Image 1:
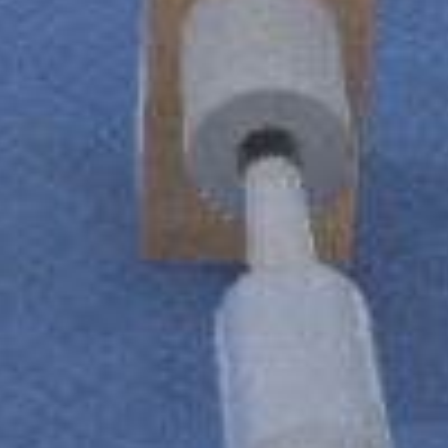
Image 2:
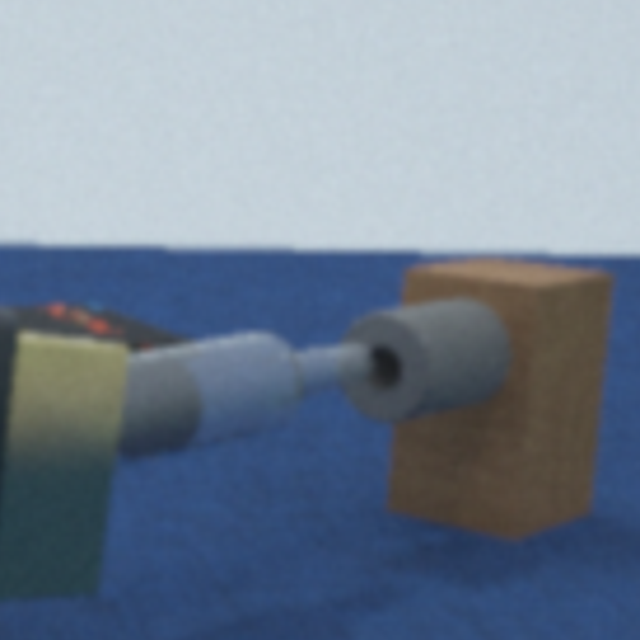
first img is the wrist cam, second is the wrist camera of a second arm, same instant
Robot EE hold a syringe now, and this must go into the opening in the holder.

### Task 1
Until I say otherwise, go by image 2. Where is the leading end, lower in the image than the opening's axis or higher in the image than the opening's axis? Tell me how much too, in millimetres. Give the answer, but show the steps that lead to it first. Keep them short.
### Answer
Leading end at (357, 363), opening at (382, 368)
Gap along the axis ≈ 5.7 mm
Pushed straight in, it lands at (382, 358)
Its miss has a component of 9.9 px up in the image
Scale that way ≈ 7.94 px/mm
Offset = 9.9 / 7.94 = 1.2 mm
Final answer: Higher, 1.2 mm
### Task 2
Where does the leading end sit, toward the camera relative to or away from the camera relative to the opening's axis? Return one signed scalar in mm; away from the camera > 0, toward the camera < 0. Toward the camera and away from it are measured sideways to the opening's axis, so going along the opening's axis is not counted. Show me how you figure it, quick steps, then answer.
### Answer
Image 2: leading end at (357, 363), opening at (382, 368)
Image 1: leading end at (271, 180), opening at (269, 157)
Let g be the gap along the axis, d the offset away from image 2's camera, and s the offset downward in image 2
s ≈ -1.3 mm
In image 2 it looks 2.9 mm out along the axis: 0.55 g + 0.84 d = 2.9
In image 1 it looks 0.1 mm across the axis (right is positive): -0.99 d + 0.17 s = 0.1
Solving: g = 5.8 mm, d = -0.3 mm
Final answer: -0.3
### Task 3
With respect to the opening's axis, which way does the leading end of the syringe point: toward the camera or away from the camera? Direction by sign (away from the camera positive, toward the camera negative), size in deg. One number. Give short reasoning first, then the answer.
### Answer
If it were straight, the syringe would be seen about 34° from end-on
It's seen about 33° from end-on
Its back end leans 34 - 33 = 1° toward the camera, so its leading end points away from the camera
Final answer: 1
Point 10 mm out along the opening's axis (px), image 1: (274, 221)
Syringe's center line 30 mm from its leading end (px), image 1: (301, 400)
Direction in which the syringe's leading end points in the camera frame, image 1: [-0.02, -0.50, 0.86]
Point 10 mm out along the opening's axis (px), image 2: (337, 377)
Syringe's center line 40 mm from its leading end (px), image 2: (160, 404)
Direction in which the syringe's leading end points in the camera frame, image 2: [0.67, -0.14, 0.73]
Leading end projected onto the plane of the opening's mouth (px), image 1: (268, 144)
